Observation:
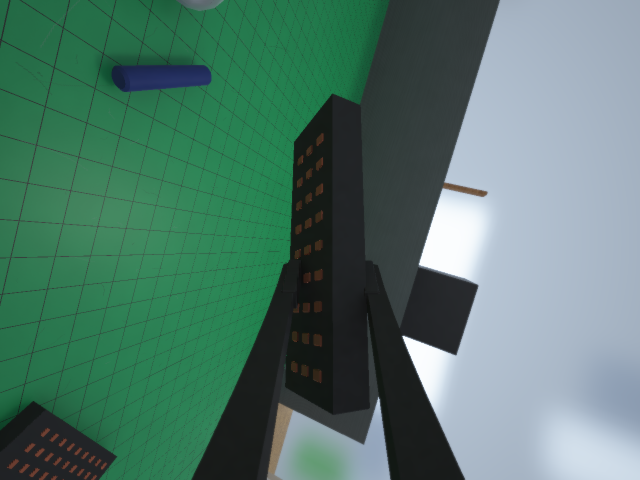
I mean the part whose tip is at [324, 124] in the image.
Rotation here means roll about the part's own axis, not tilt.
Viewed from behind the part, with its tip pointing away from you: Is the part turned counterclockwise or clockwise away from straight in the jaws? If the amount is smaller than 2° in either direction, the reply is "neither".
Clockwise
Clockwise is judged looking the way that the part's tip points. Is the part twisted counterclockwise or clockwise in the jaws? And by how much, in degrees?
Clockwise, 30°
